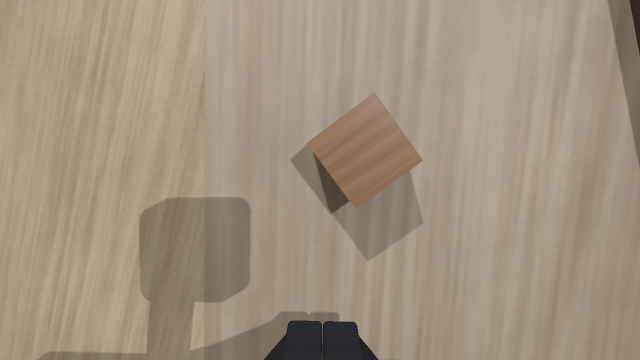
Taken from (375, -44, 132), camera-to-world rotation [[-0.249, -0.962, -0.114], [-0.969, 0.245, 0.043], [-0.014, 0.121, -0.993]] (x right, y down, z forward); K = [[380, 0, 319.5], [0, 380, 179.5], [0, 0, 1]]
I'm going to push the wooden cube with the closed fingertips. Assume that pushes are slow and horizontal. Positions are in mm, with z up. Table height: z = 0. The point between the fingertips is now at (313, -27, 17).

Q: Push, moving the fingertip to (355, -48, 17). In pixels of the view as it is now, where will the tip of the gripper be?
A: (353, 193)

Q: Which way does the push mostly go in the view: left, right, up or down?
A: up

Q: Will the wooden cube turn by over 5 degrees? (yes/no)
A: no

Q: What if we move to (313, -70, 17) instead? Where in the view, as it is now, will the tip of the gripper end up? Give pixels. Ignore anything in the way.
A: (453, 305)
